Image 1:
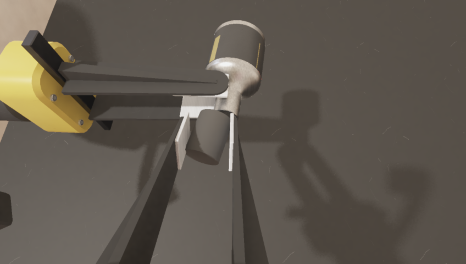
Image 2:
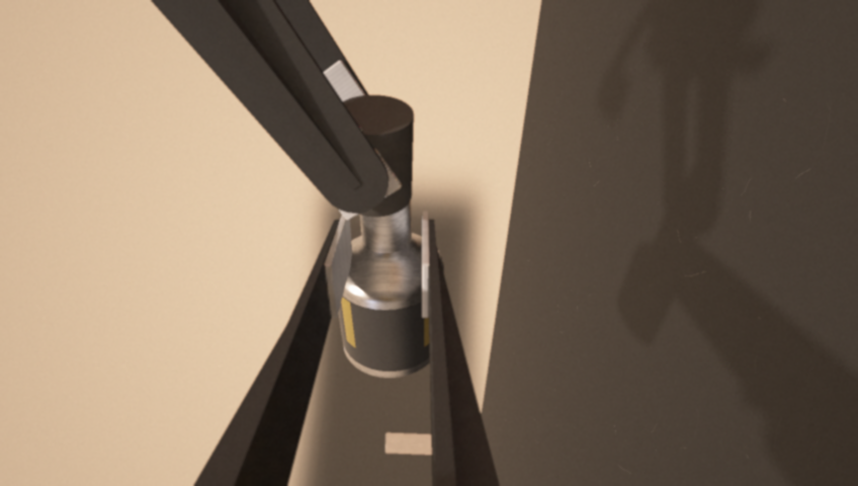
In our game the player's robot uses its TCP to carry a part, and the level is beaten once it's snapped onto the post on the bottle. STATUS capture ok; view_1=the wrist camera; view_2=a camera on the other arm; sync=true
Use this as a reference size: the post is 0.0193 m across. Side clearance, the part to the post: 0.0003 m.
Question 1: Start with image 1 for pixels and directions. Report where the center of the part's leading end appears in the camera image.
(216, 118)
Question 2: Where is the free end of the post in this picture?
(225, 117)
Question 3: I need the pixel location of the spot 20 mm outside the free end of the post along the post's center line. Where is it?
(220, 141)
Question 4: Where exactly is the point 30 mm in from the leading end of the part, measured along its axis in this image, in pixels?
(201, 156)
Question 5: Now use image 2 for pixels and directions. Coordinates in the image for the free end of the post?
(384, 194)
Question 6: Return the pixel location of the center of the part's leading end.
(376, 194)
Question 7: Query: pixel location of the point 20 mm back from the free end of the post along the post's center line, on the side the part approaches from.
(381, 142)
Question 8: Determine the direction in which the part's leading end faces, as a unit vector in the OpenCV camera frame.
[-0.04, 0.72, 0.70]
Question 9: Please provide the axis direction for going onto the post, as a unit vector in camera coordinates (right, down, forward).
[0.00, 0.81, 0.58]
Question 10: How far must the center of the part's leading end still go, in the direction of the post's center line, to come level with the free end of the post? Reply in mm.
3.3 mm
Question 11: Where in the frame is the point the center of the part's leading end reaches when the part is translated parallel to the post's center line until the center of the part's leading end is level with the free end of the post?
(377, 202)
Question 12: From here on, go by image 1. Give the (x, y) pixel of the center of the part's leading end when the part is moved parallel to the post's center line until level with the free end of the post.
(216, 114)
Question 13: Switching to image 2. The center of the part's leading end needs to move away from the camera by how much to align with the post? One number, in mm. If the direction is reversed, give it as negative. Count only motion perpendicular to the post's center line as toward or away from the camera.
5.8
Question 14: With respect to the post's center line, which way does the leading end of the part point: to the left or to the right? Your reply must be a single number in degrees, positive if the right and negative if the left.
-1
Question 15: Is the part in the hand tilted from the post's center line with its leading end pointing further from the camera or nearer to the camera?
Further
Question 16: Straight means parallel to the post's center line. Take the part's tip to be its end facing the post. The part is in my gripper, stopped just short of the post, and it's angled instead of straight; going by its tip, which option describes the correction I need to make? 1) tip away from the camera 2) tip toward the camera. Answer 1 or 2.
2
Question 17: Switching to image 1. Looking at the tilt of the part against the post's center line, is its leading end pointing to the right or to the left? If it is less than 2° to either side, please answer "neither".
Right
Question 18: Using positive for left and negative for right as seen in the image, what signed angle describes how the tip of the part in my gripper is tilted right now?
-8°
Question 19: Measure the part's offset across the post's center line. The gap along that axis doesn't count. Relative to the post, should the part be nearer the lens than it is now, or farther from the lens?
Farther
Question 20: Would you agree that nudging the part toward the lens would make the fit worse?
Yes
